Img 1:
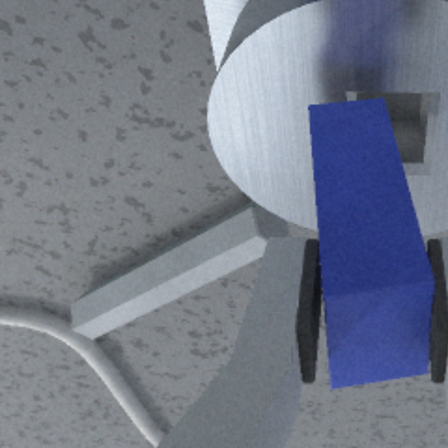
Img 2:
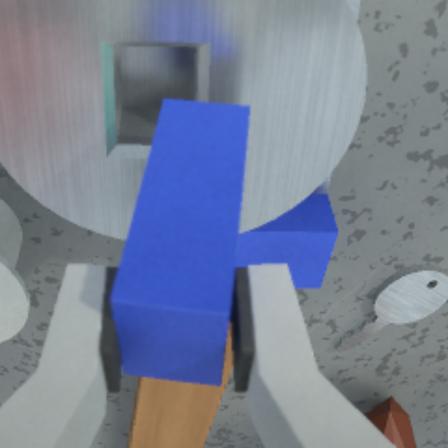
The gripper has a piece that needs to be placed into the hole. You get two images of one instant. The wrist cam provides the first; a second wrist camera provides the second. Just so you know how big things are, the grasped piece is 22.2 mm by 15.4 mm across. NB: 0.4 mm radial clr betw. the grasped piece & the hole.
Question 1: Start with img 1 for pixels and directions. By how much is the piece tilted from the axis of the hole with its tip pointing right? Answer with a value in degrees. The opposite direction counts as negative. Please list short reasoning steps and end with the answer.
Tip at x=347, y=142
30 mm back along its center line: x=367, y=263
If it were straight, that would be at x=341, y=276
The difference has a component of 26.5 px right
At about 5.99 px/mm, that's 26.5 / 5.99 = 4.4 mm
Its back end leans asin(4.4 / 30) = 8° that way, so its tip points left
Answer: -8
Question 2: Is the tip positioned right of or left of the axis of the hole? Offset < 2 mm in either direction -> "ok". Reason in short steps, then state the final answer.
Tip at x=347, y=142, hole at x=391, y=136
Gap along the axis ≈ 6.9 mm
Pushed straight in, it lands at x=349, y=119
Its miss has a component of 42.8 px left
Scale that way ≈ 4.46 px/mm
Offset = 42.8 / 4.46 = 9.6 mm
Answer: Left
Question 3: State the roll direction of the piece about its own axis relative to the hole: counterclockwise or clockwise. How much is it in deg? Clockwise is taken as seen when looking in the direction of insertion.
Counterclockwise, 1°
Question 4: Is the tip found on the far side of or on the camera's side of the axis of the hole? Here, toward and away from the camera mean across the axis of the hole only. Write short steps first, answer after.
Img 1: tip at x=347, y=142, hole at x=391, y=136
Img 2: tip at x=205, y=147, hole at x=155, y=104
Let g be the gap along the axis, d the offset away from img 1's camera, and s the offset to the right in img 1
s ≈ -9.6 mm
In img 1 it looks 1.1 mm out along the axis: 0.73 g + 0.69 d + 0.03 s = 1.1
In img 2 it looks 7.6 mm out along the axis: 0.54 g - 0.84 d + 0.05 s = 7.6
Solving: g = 6.8 mm, d = -5.2 mm
Answer: Camera's side
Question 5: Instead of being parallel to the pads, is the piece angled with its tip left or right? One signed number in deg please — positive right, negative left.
-8
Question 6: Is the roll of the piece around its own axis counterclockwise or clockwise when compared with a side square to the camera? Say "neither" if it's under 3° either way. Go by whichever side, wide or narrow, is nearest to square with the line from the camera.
Clockwise
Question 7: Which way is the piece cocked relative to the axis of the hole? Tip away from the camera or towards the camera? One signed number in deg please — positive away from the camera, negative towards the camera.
6
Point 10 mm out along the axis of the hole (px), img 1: x=392, y=171
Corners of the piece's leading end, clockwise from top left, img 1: x=308, y=104, x=383, y=97, x=383, y=177, x=314, y=185
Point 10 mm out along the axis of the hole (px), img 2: x=153, y=134
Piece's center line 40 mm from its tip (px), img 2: x=173, y=330
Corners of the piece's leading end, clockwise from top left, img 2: x=164, y=97, x=250, y=104, x=243, y=190, x=166, y=183
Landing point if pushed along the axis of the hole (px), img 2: x=204, y=126
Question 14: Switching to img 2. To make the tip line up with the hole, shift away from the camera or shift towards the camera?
Towards
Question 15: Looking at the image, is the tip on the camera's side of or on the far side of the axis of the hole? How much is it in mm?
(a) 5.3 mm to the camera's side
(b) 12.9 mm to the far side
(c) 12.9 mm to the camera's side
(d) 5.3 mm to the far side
d
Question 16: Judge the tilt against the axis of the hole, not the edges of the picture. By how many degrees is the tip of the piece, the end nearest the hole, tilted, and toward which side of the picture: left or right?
9° to the right
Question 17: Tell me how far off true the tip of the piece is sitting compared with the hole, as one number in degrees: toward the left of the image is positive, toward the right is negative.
-9°
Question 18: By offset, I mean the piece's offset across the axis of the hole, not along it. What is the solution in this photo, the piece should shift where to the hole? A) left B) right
A
